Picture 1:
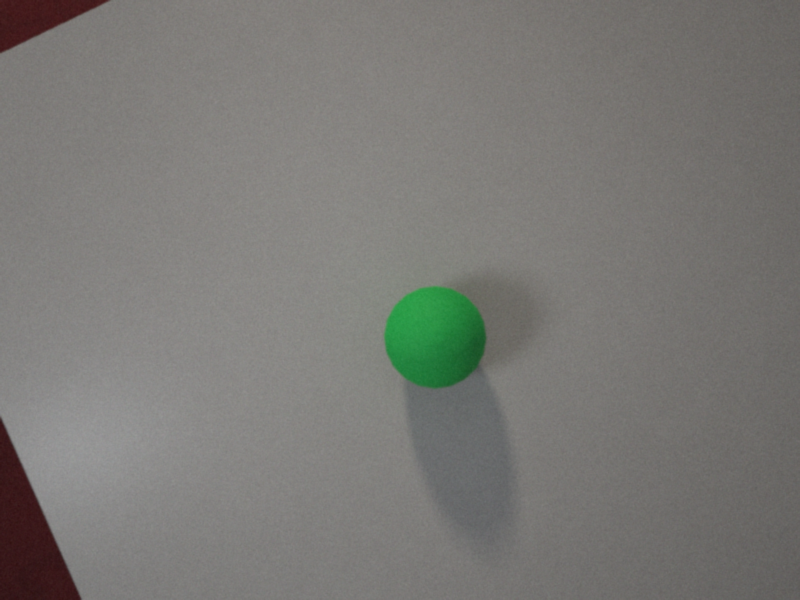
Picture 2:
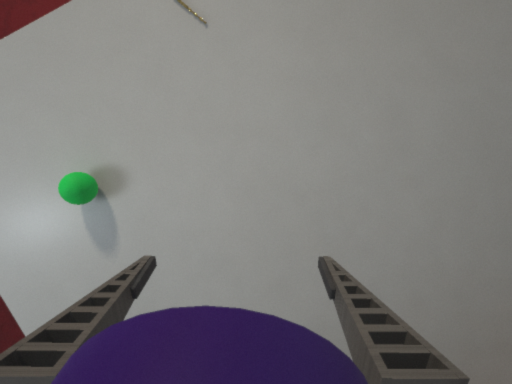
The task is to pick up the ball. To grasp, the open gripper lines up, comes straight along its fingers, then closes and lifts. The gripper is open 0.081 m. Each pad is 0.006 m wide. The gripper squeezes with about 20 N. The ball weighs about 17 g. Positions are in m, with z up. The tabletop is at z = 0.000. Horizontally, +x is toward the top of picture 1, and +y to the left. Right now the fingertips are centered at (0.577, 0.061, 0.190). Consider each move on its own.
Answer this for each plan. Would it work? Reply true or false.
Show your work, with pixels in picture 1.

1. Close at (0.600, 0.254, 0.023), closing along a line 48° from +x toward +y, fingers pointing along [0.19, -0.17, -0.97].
Open fingertips: (362, 255) and (527, 402)
Their height above the table: 0.023 m
Way in: clear.
The fingers overlap it by 0.016 m from their tips.
Width at the pads: 0.036 m
Once gripped, the pads press on it about 15° from head-on.
Weight: about 17 g
Center of mass: (435, 336)
The pads can hold that.
Answer: true

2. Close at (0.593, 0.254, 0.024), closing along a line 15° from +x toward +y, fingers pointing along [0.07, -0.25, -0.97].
Open fingertips: (416, 240) and (474, 456)
Their height above the table: 0.024 m
Way in: clear.
The fingers overlap it by 0.015 m from their tips.
Width at the pads: 0.036 m
Once gripped, the pads press on it about 10° from head-on.
Weight: about 17 g
Center of mass: (435, 336)
The pads can hold that.
Answer: true
